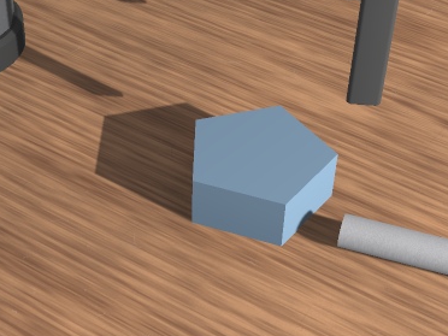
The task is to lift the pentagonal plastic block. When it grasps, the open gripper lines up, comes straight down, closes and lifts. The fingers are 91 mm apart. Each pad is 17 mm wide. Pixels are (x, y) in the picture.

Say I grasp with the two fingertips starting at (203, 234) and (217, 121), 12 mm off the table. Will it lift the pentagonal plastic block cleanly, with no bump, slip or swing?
Yes
